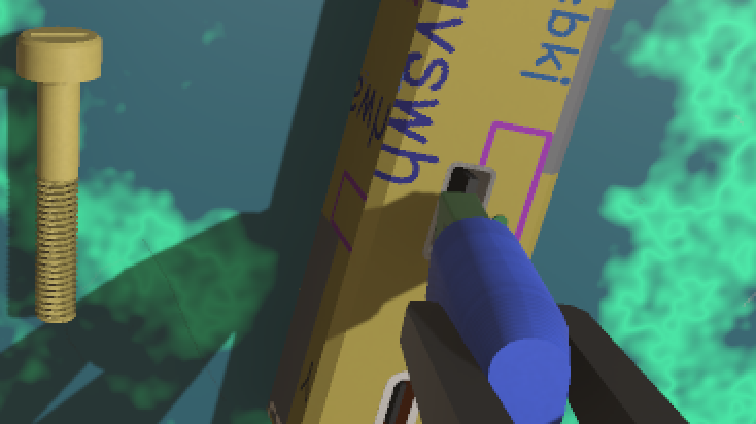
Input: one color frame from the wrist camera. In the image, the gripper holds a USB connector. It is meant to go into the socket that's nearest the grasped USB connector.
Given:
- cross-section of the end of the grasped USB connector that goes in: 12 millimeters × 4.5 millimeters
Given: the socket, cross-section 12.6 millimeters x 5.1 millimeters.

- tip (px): (452, 236)
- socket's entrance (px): (459, 214)
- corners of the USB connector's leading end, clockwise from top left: (439, 190), (476, 193), (465, 281), (429, 278)
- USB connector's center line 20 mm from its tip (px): (486, 306)
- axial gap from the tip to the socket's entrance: 4.0 mm
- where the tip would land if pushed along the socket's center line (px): (442, 224)
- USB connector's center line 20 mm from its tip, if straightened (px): (513, 304)
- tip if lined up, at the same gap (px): (470, 225)
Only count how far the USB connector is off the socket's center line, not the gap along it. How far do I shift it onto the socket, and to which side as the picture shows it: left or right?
2.0 mm to the right
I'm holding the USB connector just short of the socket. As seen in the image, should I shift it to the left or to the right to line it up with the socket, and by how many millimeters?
To the right, 2.0 mm
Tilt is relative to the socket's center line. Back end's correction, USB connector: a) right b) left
a
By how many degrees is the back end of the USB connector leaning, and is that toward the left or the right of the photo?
8°, toward the left.
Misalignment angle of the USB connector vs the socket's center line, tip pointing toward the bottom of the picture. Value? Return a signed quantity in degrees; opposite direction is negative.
-1
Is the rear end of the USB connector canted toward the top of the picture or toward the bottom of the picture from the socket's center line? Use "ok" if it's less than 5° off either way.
ok
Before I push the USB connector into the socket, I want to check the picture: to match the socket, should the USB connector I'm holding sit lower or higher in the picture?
higher
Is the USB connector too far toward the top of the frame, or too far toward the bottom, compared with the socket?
Too far toward the bottom
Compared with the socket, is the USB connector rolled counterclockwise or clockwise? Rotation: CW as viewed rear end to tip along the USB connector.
counterclockwise
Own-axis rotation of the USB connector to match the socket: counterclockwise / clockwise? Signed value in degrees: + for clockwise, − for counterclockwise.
10
